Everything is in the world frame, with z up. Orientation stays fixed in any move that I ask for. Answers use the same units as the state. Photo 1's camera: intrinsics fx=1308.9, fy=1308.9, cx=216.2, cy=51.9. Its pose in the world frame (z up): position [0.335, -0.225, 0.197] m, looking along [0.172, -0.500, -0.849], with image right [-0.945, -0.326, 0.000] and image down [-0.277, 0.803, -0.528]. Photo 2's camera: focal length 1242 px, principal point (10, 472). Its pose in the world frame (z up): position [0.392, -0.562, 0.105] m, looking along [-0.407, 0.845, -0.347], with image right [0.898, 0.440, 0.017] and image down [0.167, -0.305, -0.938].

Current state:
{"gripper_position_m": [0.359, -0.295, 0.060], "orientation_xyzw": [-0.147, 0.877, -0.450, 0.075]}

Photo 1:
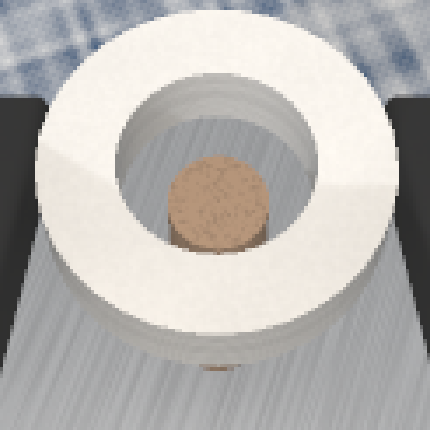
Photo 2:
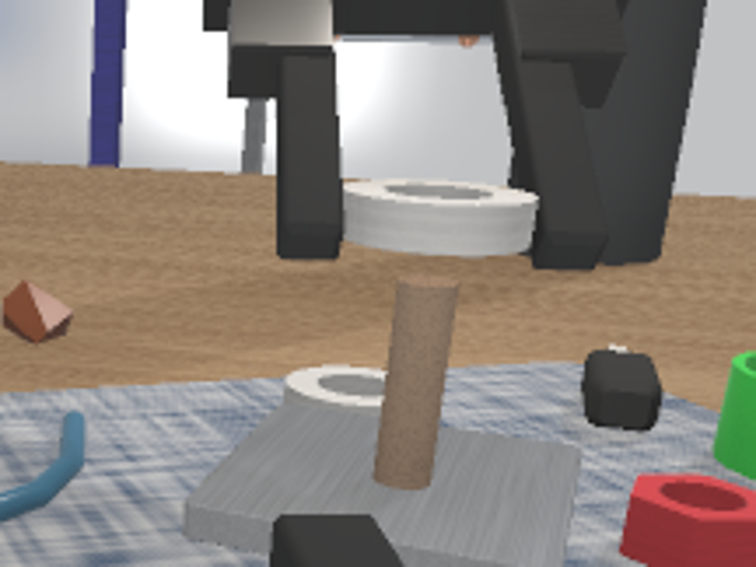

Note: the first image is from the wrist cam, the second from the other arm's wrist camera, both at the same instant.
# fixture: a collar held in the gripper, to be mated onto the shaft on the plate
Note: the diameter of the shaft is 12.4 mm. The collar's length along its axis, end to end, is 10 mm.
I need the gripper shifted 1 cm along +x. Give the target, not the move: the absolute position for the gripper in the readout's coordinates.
[0.369, -0.295, 0.060]
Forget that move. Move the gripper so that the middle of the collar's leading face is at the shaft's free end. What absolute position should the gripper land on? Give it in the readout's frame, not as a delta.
[0.360, -0.299, 0.052]
